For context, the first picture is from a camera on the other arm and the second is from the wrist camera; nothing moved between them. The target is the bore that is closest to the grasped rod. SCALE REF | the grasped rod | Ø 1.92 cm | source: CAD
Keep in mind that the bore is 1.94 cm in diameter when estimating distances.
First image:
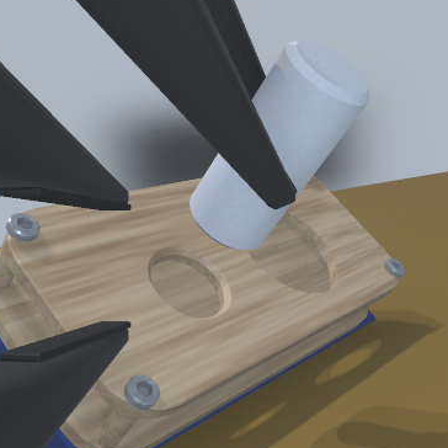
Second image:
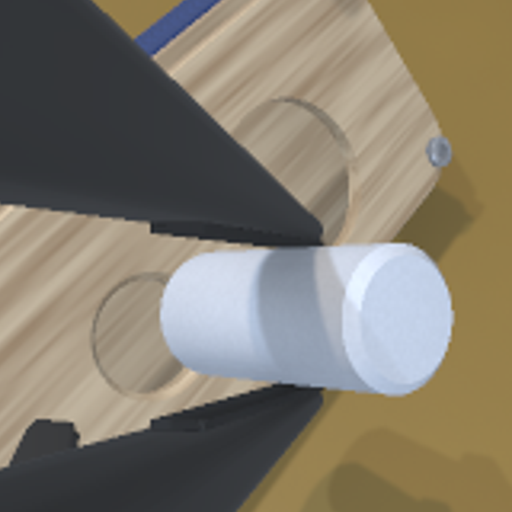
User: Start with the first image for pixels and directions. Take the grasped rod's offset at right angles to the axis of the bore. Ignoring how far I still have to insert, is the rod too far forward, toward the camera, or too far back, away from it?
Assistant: It's too far back.
